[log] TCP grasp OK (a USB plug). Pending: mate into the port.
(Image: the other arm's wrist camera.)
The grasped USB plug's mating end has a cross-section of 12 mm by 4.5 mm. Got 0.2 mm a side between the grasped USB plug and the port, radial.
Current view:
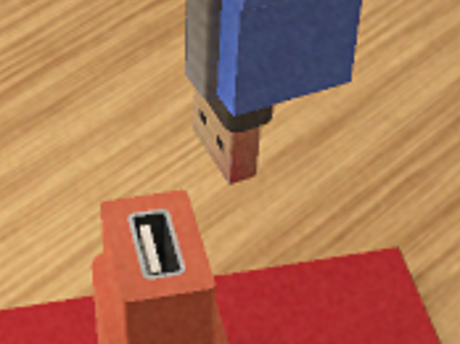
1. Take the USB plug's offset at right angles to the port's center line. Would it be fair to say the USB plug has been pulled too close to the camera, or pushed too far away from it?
pushed

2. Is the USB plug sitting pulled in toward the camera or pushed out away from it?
Pushed out away from the camera, 6.0 mm.

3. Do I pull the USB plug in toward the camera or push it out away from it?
Pull it in toward the camera, 6.0 mm.

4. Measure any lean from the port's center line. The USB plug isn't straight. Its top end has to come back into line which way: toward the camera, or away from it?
away

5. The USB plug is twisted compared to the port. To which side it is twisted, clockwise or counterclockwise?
Counterclockwise

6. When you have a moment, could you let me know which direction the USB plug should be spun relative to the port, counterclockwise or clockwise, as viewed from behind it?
Clockwise

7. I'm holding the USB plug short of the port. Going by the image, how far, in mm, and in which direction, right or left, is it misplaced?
9.9 mm, right

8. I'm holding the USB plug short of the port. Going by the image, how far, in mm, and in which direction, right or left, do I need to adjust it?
9.9 mm, left
